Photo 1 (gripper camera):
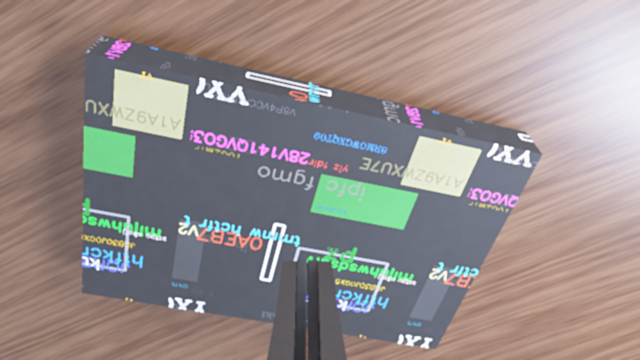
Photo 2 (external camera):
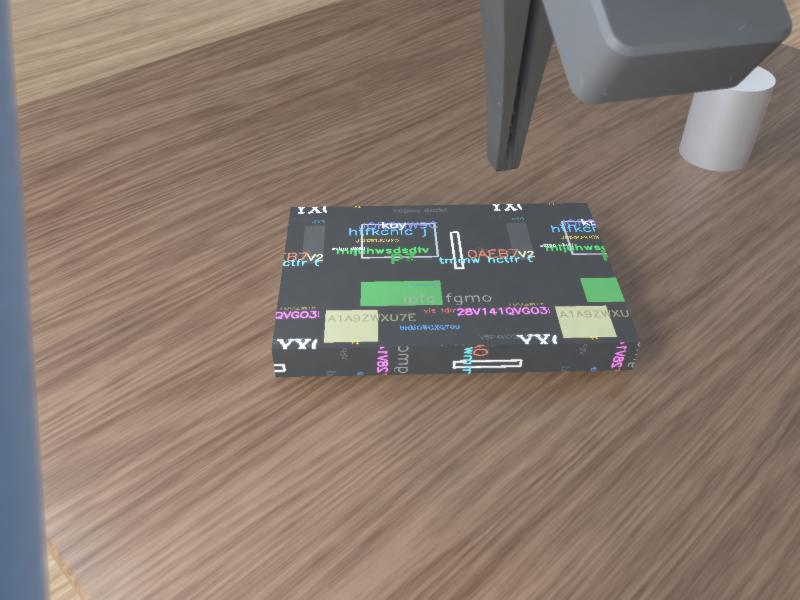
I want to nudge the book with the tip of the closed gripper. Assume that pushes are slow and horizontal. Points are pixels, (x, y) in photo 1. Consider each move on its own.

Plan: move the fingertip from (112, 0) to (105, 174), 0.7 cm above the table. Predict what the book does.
It slides, and turns counterclockwise by about 25° (seen from above).

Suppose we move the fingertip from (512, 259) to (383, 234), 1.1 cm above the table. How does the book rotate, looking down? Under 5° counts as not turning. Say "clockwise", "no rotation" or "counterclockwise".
no rotation

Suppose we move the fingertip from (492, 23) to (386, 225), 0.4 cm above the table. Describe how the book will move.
It slides, and turns clockwise by about 25° (seen from above).

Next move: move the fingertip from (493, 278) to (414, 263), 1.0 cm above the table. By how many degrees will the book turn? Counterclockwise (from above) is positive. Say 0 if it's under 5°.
0

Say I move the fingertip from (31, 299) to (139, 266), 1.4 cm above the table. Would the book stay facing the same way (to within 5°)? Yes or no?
Yes

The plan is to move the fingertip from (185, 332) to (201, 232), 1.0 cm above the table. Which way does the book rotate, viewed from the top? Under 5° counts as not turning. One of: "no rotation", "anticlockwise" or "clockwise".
clockwise

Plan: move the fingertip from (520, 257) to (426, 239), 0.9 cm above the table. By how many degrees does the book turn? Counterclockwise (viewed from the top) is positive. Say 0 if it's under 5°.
0
